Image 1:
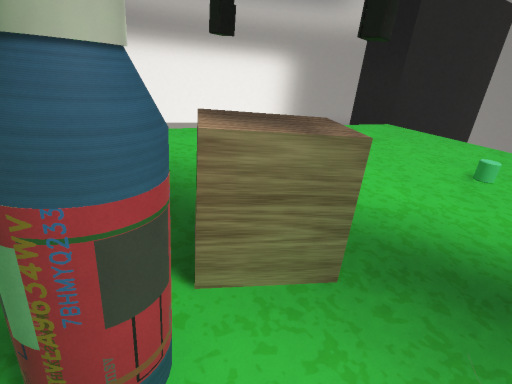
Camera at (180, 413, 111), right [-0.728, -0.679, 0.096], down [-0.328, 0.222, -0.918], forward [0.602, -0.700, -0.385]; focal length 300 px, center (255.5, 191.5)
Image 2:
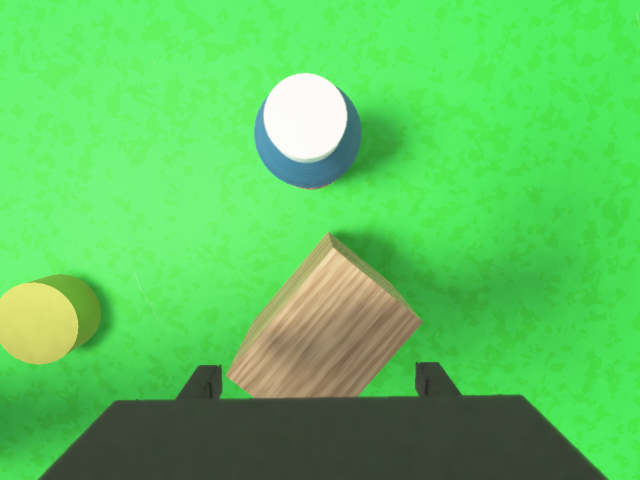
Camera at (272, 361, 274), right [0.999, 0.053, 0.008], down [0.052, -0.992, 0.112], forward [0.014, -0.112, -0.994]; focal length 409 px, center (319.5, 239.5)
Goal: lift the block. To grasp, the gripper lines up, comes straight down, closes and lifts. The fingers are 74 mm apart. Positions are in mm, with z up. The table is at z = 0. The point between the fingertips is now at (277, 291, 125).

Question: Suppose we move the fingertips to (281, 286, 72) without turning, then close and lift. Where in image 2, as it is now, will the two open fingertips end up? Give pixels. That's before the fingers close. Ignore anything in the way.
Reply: (254, 341) and (398, 339)

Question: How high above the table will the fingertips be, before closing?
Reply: 72 mm

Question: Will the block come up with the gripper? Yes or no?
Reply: No
